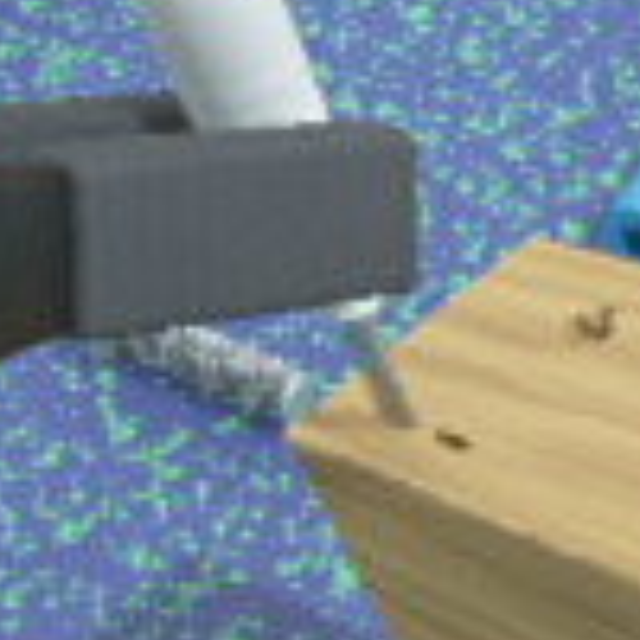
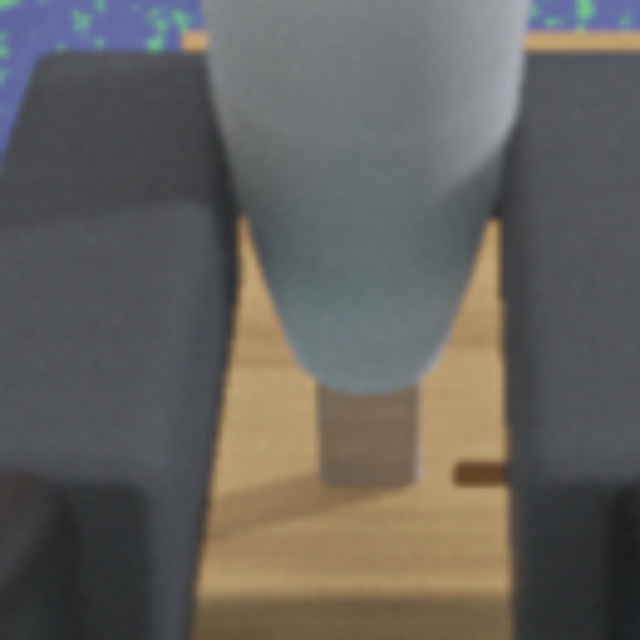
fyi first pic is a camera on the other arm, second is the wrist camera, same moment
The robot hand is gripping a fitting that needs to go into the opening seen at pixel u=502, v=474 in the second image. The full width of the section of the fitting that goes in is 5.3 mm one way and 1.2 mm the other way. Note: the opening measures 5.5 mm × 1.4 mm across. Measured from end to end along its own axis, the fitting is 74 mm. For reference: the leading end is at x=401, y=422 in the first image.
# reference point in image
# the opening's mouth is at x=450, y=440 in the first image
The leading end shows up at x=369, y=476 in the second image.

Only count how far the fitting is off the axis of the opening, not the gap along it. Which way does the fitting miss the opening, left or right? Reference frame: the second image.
left

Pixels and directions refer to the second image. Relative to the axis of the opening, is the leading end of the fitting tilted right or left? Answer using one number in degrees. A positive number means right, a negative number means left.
-1

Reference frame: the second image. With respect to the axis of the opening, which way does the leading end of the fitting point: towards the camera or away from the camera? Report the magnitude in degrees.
0°
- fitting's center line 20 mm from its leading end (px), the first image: x=317, y=239
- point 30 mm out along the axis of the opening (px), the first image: x=317, y=149
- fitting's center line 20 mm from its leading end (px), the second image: x=367, y=262
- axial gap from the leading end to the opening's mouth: 0 mm
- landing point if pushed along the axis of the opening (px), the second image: x=369, y=478
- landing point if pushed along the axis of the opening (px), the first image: x=402, y=423

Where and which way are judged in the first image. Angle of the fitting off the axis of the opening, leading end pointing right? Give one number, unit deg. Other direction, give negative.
0
